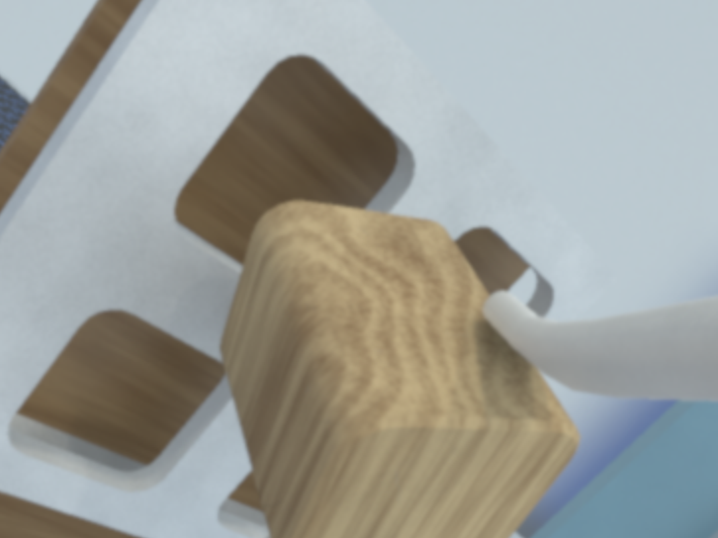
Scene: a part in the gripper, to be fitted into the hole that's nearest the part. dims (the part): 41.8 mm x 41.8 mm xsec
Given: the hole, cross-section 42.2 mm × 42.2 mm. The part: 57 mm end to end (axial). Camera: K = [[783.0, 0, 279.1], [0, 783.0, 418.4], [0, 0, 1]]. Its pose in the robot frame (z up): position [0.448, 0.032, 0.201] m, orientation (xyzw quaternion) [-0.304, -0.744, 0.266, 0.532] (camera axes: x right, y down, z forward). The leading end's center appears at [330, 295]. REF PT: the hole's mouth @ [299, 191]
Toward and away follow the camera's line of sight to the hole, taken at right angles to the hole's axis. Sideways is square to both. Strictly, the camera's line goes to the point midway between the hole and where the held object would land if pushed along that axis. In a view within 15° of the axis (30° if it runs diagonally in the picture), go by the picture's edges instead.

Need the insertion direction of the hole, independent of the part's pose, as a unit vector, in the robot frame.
[-0.71, -0.71, 0.00]

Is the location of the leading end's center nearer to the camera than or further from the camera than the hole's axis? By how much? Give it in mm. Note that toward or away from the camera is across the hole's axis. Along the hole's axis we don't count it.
14.7 mm further

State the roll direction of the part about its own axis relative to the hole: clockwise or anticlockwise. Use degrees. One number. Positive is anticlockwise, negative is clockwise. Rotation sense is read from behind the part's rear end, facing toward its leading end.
28

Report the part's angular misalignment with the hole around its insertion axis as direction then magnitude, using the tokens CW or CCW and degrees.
CCW 28

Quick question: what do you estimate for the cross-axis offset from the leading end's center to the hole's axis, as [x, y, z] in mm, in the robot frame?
[9.1, -9.1, 11.4]

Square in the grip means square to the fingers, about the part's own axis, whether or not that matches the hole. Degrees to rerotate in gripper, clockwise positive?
+28°

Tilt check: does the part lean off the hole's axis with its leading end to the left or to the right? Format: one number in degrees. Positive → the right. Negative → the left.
10

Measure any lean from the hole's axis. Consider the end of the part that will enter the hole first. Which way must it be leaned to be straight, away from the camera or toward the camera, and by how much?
Away from the camera, 2°

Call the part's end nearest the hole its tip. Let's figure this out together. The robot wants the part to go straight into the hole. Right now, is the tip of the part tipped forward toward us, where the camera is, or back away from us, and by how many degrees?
Forward toward us, 2 degrees.

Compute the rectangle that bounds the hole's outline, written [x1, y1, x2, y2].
[157, 35, 429, 314]

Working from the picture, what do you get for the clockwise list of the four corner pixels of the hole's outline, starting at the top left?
[294, 35], [429, 165], [303, 314], [157, 219]

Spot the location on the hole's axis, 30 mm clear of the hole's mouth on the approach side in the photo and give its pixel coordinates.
[360, 256]

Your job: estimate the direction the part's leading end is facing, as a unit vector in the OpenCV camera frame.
[-0.23, -0.72, 0.66]

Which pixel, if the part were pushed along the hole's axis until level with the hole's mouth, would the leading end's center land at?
[306, 264]

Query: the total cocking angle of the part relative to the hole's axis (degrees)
10
